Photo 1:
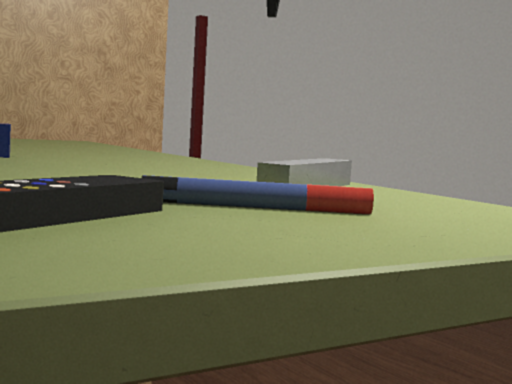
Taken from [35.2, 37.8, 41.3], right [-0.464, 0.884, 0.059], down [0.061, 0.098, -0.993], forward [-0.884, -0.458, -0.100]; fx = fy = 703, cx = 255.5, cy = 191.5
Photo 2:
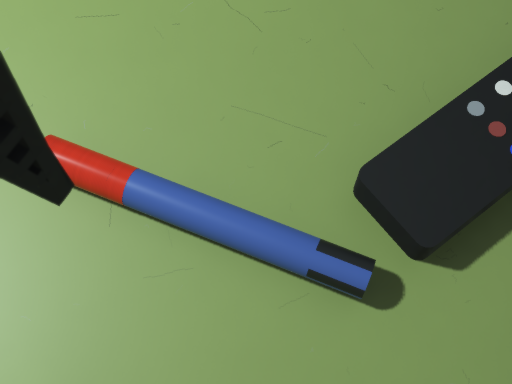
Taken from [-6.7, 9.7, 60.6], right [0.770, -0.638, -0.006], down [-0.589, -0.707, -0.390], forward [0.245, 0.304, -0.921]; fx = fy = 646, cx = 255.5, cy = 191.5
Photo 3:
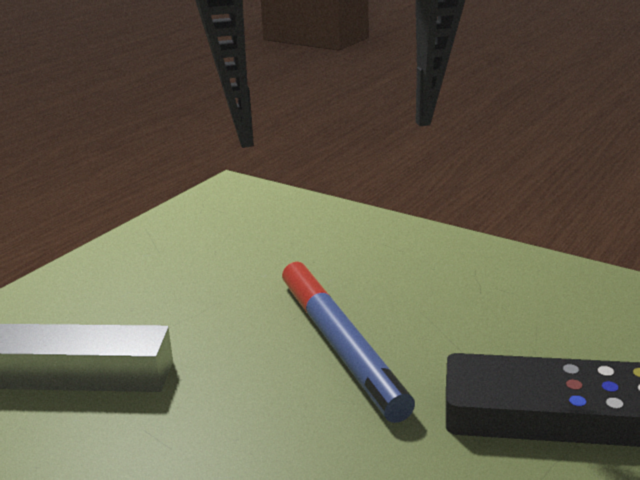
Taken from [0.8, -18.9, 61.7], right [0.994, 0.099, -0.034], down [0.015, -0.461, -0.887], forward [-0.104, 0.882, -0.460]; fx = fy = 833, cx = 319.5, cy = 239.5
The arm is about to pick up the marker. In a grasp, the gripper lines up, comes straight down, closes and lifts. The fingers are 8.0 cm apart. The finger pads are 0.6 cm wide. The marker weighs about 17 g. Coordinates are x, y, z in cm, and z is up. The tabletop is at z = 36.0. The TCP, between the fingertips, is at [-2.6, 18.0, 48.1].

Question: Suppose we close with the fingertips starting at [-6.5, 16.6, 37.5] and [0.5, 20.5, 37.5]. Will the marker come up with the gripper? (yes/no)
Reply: no
